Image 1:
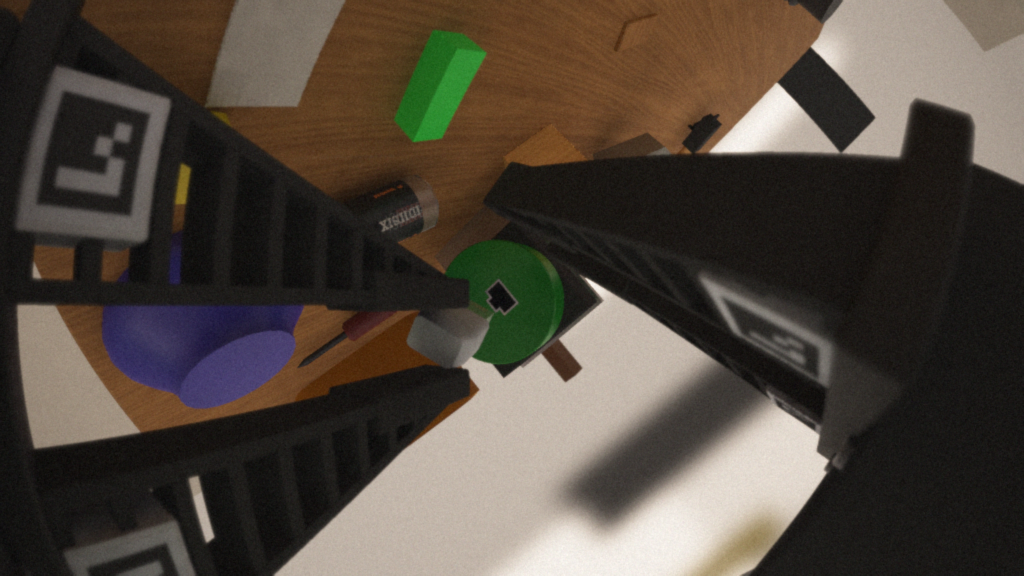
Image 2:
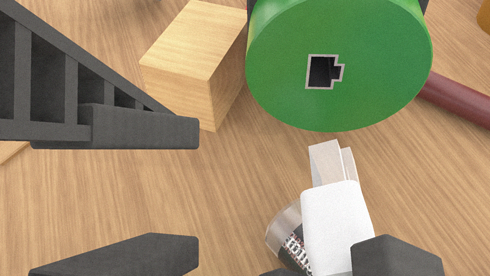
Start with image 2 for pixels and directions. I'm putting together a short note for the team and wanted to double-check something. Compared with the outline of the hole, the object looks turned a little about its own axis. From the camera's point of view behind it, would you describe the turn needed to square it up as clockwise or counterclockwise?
Clockwise
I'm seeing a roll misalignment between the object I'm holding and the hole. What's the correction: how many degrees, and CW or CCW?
21° CW
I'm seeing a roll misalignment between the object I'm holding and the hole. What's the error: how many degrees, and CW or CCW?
21° CCW
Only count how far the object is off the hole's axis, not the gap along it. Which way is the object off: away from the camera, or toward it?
toward
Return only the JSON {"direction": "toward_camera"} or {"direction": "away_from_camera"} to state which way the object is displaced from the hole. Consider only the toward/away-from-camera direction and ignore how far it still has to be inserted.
{"direction": "toward_camera"}
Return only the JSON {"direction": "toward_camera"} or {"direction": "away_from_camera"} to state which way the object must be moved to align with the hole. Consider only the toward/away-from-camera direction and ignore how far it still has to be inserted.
{"direction": "away_from_camera"}
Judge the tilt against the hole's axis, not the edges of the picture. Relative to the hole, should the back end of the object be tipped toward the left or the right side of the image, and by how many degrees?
Toward the left side, 4 degrees
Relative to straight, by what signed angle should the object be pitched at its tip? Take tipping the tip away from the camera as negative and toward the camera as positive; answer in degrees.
+8°
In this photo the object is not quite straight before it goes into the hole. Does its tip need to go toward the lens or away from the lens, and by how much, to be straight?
Toward the lens, 8°
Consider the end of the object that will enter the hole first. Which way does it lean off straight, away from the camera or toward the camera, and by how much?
Away from the camera, 8°
